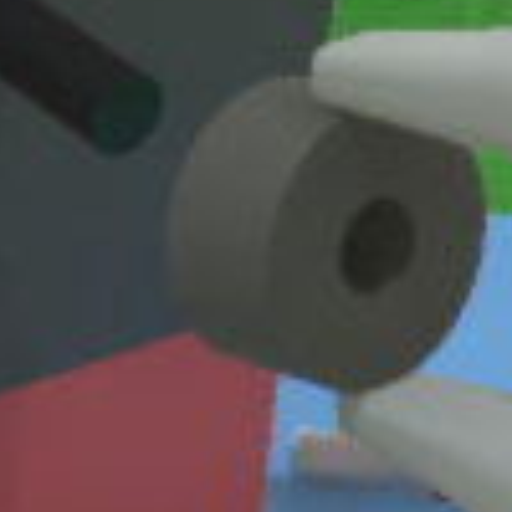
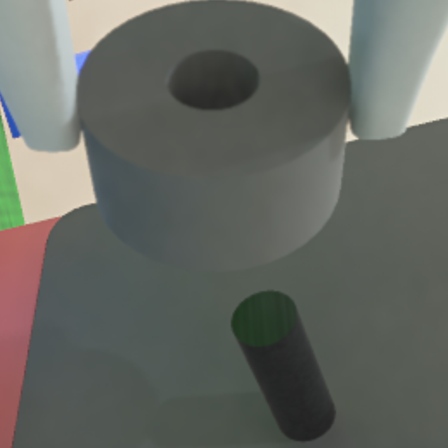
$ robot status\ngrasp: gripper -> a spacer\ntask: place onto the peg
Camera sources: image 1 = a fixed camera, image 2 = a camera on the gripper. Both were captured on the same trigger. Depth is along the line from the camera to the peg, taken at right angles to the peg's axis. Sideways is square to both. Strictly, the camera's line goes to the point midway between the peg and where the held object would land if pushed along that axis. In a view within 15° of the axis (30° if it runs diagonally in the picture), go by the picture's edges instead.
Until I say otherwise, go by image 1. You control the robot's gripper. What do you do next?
Tilt the spacer's back end 14 degrees down in the image and 7 degrees farther from the camera, pivoting on its leading end. Move the spacer 2 mm farther from the camera. Then guide it straight on.
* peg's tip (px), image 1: (127, 115)
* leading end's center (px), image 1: (274, 219)
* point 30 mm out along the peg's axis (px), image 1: (295, 235)
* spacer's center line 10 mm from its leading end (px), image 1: (338, 236)
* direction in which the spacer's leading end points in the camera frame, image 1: [-0.55, -0.25, 0.80]
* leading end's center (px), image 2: (216, 175)
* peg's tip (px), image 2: (263, 317)
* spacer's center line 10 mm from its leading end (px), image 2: (214, 117)
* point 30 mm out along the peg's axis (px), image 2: (201, 174)
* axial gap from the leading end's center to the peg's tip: 28 mm
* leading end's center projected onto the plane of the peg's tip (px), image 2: (272, 308)
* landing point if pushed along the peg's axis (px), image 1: (118, 108)
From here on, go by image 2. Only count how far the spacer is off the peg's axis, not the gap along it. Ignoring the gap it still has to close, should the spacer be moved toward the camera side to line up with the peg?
Yes
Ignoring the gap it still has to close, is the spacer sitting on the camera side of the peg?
No
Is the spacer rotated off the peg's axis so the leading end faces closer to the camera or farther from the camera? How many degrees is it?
8 degrees farther
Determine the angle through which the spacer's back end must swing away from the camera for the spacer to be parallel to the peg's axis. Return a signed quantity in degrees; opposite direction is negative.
8
